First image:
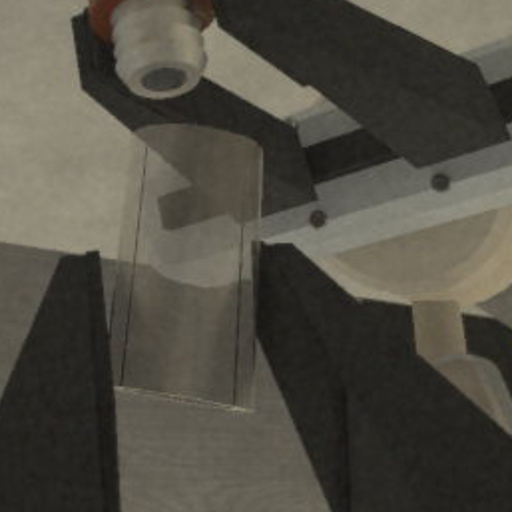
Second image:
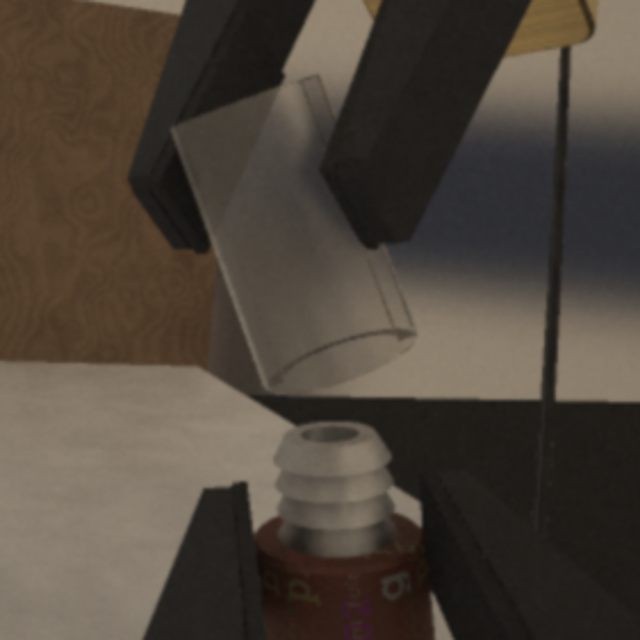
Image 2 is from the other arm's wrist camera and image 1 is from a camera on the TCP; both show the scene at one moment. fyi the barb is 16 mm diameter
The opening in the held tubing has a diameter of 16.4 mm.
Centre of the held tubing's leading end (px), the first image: (196, 144)
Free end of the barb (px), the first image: (164, 80)
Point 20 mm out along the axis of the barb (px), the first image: (181, 193)
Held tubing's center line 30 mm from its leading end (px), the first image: (180, 346)
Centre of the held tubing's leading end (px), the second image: (340, 359)
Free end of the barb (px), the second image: (329, 434)
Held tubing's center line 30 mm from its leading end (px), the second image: (262, 147)
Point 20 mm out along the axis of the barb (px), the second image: (318, 285)
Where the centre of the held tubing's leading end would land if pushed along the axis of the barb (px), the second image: (347, 442)
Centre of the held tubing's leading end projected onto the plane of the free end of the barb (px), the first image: (186, 87)
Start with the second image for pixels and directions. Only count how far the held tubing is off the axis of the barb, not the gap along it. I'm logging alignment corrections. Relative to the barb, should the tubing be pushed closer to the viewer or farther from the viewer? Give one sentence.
It should be pushed farther from the viewer.
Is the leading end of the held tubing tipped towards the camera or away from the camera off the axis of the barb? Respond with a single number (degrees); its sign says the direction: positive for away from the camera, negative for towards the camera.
3.5
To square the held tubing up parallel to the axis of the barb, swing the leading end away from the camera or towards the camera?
Towards
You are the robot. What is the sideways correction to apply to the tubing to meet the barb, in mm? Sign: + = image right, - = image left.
-2.2 mm
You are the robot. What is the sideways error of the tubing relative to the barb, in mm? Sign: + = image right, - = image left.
+2.2 mm
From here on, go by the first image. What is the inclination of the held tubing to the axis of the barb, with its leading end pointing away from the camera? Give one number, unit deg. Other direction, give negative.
-8.7
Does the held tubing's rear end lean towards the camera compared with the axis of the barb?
No
